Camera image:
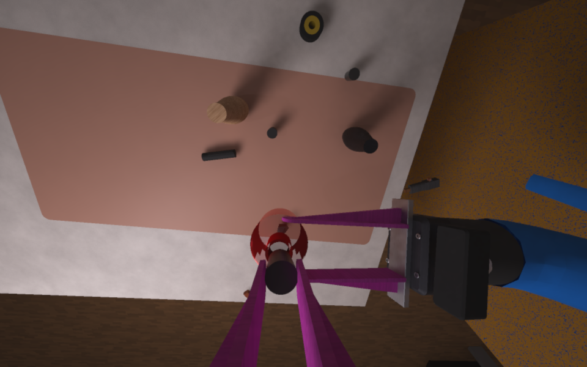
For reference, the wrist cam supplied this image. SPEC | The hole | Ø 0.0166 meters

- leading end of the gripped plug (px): [279, 260]
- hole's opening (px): [279, 253]
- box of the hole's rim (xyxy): [267, 241, 289, 264]
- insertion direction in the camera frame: [-0.05, 0.07, 1.00]
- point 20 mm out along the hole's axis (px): [278, 262]
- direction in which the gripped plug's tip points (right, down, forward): [-0.08, 0.06, 0.99]
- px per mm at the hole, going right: 1.3

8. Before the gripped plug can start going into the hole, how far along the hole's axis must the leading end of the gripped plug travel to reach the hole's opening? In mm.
Unclear at this size: roughly 20 to 37 mm. A closer look would settle it.
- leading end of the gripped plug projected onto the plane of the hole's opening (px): [280, 249]

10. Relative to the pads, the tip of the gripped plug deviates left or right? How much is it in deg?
2 degrees left

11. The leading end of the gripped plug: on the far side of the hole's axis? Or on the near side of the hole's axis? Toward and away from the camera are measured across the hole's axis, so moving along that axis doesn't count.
near side
